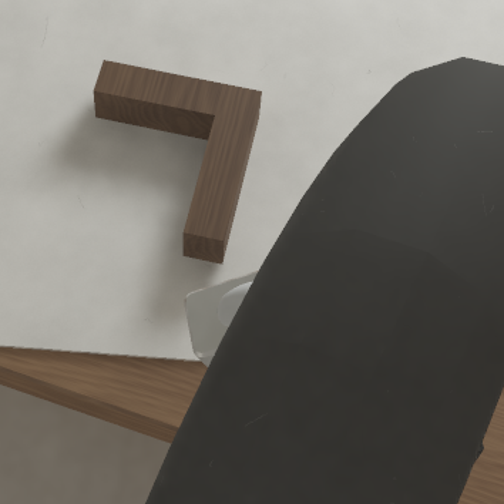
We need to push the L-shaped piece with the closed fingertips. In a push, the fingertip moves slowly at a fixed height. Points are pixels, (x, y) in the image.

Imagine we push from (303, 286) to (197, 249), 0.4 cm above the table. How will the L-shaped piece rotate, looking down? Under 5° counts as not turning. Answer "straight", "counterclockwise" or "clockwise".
clockwise
